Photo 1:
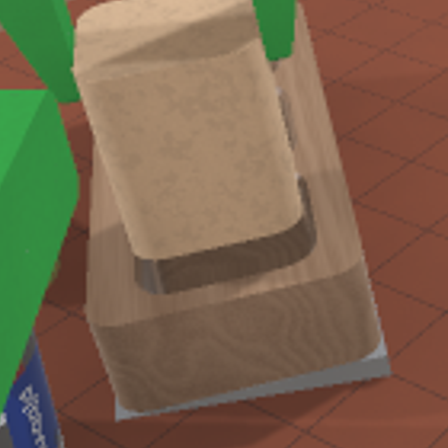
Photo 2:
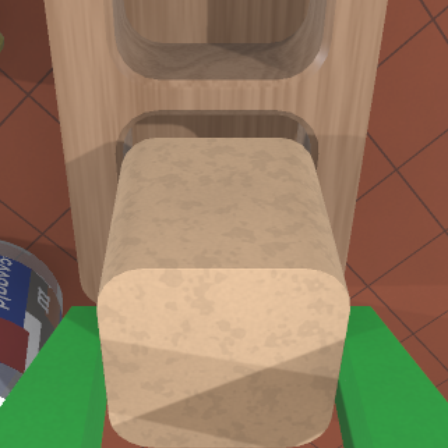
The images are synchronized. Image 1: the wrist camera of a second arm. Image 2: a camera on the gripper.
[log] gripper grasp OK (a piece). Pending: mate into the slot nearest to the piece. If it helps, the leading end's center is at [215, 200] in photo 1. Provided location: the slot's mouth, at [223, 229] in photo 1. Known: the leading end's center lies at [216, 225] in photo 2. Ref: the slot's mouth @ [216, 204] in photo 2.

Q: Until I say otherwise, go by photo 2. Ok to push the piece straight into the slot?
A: Yes. It's lined up and straight, so push it straight in.
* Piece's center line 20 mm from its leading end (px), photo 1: [193, 123]
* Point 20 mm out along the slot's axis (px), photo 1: [202, 154]
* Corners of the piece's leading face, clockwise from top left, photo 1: [132, 176], [289, 141], [306, 227], [132, 266]
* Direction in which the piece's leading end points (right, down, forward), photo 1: [0.11, 0.82, 0.56]
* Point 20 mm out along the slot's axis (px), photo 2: [218, 257]
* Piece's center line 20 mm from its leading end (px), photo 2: [218, 282]
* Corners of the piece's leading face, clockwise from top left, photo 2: [118, 137], [318, 137], [300, 299], [130, 299]
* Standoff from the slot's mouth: 7.9 mm
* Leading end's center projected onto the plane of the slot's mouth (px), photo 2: [216, 205]
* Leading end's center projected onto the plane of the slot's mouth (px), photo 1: [223, 229]
